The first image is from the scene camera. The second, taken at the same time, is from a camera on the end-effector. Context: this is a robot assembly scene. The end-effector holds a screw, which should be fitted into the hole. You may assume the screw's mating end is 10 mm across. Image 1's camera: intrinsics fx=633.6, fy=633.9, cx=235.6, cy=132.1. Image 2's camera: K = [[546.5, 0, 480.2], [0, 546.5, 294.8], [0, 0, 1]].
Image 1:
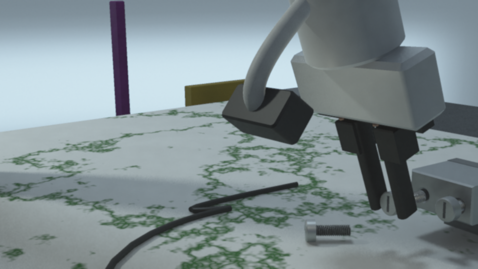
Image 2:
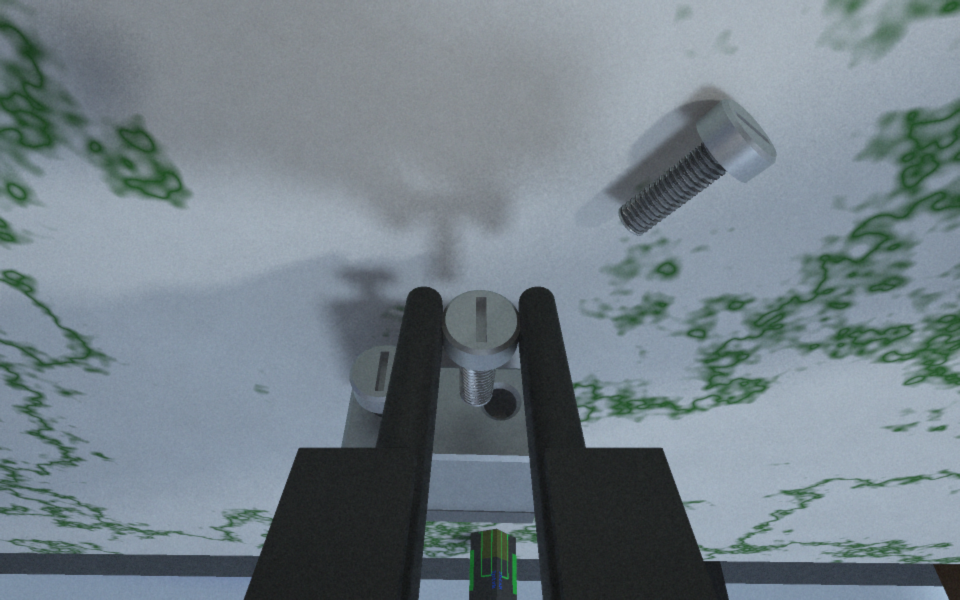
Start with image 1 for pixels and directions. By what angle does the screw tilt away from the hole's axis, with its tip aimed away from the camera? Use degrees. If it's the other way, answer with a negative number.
-1

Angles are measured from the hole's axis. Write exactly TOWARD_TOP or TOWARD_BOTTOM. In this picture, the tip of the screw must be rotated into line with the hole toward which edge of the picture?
TOWARD_TOP

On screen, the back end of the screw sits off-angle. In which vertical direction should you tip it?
Down

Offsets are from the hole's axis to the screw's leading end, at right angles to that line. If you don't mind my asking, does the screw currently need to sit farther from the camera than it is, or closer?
farther

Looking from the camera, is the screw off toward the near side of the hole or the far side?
Near side
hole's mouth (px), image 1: [423, 195]
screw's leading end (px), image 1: [421, 196]
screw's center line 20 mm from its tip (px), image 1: [403, 200]
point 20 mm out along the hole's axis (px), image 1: [406, 199]
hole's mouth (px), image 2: [500, 401]
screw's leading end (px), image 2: [476, 392]
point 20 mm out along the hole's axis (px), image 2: [503, 367]
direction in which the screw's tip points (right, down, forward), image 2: [-0.04, 0.61, 0.79]
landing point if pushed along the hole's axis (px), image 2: [475, 409]
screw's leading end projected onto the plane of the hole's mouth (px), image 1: [430, 193]
